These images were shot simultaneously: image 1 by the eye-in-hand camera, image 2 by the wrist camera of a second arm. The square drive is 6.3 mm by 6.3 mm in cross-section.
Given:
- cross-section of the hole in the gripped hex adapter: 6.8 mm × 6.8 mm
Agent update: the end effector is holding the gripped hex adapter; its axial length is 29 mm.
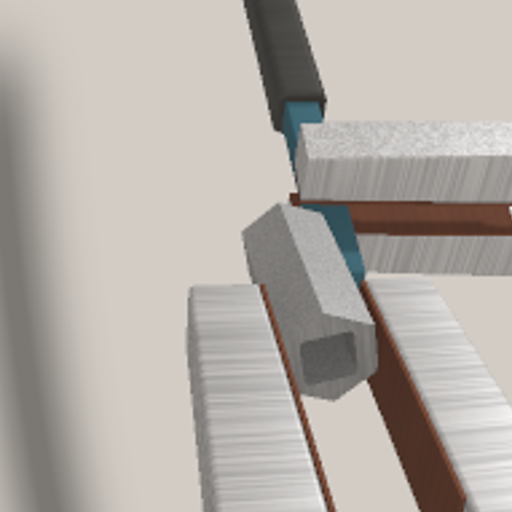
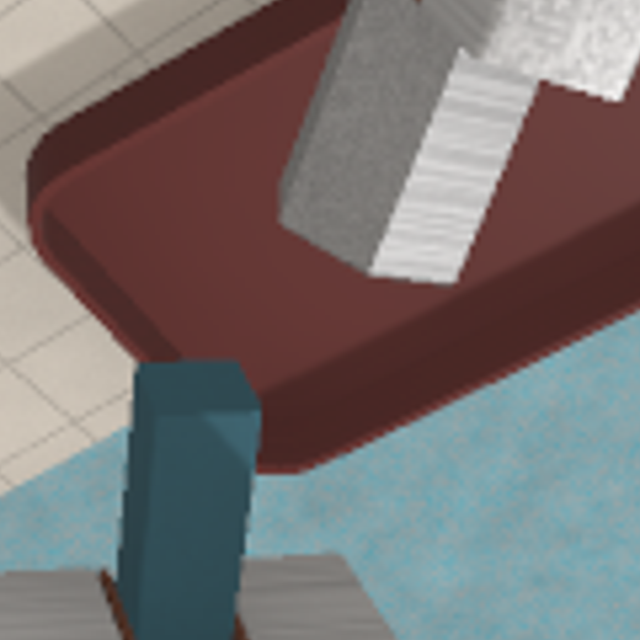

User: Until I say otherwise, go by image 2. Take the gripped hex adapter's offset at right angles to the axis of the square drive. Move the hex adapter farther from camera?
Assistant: No

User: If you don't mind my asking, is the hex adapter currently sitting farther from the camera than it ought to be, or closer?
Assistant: farther

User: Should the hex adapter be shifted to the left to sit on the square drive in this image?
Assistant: Yes

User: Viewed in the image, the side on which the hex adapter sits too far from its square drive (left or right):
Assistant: Right

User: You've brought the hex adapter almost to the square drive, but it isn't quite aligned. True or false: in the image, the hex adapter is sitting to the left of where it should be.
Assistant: False

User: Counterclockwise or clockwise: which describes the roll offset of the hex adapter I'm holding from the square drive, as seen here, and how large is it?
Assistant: Counterclockwise, 12°.

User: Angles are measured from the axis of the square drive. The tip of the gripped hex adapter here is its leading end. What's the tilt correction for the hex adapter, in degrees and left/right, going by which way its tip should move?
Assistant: 15° right
